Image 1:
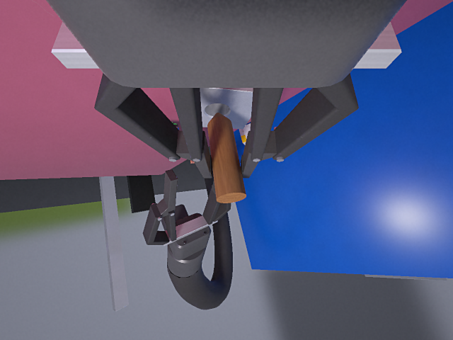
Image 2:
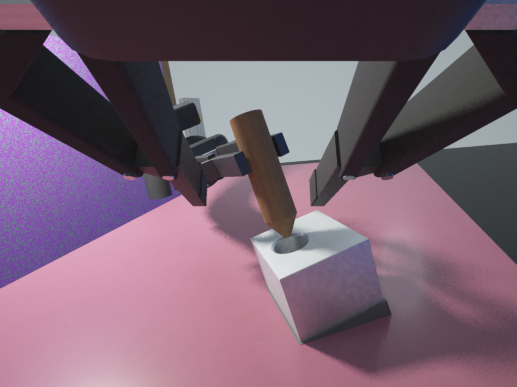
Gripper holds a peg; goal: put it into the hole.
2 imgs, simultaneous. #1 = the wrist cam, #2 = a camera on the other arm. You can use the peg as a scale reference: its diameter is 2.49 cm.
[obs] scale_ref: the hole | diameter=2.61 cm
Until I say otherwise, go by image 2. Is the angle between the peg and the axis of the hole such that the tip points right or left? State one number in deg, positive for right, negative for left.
1
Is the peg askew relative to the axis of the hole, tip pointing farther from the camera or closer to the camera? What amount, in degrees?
Closer, 14 deg
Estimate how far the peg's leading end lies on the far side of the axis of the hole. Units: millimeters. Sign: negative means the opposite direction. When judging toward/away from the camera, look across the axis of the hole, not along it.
2
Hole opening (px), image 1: (217, 111)
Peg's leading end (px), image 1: (217, 114)
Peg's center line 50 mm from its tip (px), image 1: (224, 154)
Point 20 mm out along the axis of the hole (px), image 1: (218, 128)
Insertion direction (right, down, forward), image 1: [-0.06, -0.97, 0.24]
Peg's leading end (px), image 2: (287, 236)
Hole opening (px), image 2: (290, 242)
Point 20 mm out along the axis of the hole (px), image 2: (282, 218)
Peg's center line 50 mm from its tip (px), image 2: (265, 172)
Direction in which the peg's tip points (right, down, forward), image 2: [0.33, 0.94, 0.04]
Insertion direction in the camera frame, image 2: [0.31, 0.91, 0.28]
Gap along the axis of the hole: 5 mm
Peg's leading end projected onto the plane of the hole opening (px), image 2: (289, 241)
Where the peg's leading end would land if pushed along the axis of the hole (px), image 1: (217, 110)
